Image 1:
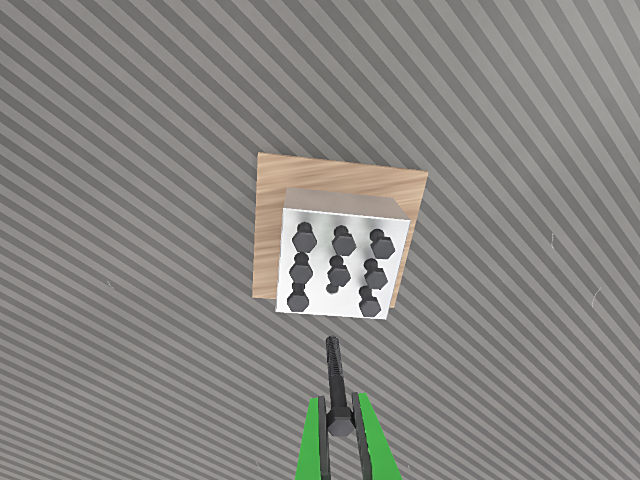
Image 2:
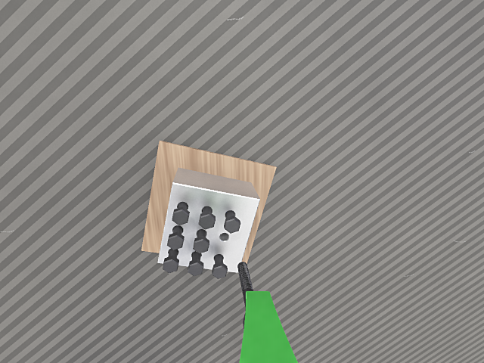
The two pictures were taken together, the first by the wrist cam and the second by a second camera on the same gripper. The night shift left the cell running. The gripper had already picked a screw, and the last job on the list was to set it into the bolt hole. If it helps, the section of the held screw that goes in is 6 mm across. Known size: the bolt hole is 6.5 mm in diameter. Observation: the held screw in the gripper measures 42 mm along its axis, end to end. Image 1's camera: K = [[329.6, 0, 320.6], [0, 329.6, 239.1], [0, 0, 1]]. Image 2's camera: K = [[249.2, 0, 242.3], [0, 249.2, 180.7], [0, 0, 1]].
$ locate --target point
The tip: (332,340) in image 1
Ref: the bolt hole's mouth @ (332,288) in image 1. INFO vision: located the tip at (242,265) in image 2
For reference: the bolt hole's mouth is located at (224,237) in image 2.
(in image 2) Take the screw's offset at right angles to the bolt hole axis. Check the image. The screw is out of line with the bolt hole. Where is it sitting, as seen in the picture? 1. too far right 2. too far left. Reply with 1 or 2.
1
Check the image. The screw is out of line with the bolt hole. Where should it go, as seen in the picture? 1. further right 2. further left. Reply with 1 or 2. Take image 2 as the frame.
2
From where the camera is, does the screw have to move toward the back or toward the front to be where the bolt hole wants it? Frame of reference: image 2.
front
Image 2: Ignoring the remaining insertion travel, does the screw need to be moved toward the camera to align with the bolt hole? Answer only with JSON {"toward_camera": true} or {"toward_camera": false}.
{"toward_camera": true}
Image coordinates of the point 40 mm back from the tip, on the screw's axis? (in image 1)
(340,422)
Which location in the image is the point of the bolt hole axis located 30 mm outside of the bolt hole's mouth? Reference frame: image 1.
(337,327)
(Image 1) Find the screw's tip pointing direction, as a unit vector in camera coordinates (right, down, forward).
[-0.04, -0.42, 0.91]
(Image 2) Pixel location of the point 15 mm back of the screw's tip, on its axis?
(246,283)
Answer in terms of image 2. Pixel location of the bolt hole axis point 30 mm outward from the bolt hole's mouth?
(228,264)
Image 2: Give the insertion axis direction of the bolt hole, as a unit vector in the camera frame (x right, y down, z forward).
[-0.14, -0.32, 0.94]
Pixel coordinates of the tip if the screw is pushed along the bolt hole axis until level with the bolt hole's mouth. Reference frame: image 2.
(236,240)
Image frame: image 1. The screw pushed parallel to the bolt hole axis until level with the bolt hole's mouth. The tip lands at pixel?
(328,303)
